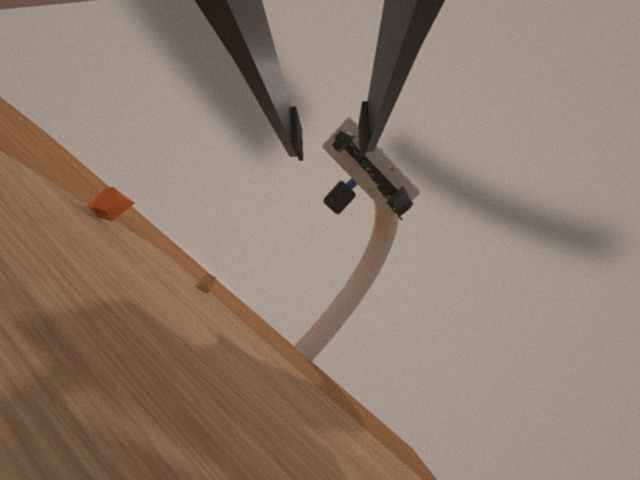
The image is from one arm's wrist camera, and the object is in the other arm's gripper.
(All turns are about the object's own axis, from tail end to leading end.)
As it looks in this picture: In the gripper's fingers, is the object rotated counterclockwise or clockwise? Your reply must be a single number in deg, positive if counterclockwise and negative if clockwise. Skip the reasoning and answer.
-10
